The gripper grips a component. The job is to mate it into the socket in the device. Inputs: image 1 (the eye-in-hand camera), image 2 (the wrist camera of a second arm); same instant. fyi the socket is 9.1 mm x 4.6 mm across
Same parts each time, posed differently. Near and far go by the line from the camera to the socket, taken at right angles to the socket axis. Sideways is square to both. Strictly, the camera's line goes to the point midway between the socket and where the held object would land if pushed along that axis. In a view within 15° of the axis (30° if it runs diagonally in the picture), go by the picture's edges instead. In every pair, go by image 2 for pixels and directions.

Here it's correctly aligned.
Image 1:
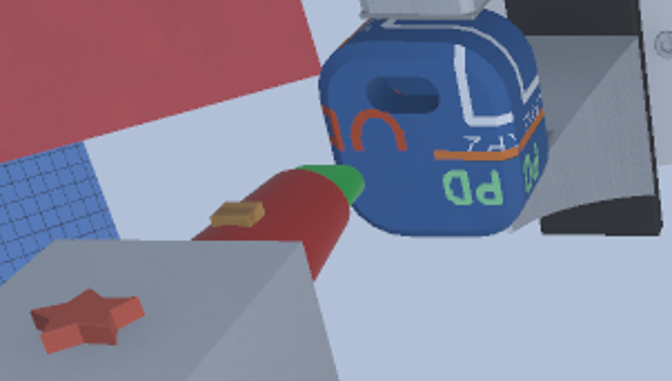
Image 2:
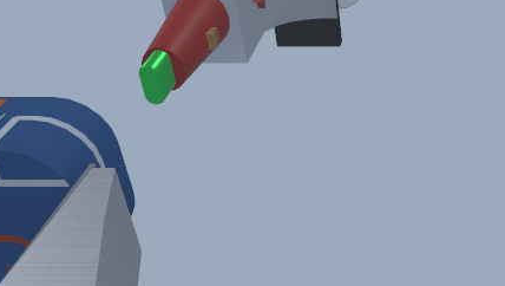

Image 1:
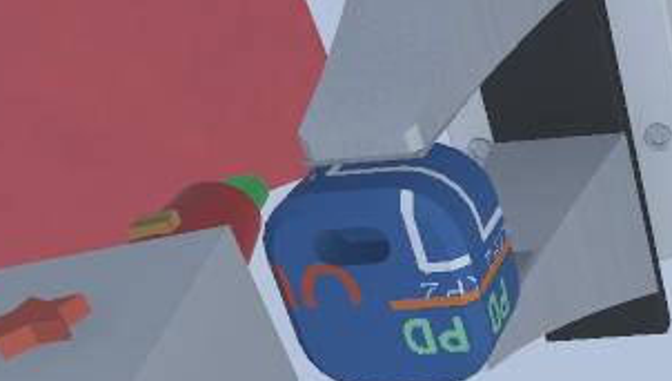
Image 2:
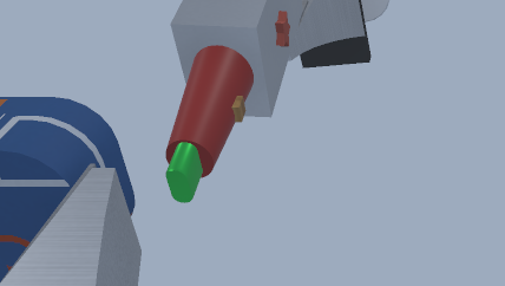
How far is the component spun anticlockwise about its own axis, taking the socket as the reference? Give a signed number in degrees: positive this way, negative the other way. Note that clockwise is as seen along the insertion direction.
3
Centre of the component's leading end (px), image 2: [179, 187]
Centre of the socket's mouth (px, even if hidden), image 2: [91, 165]
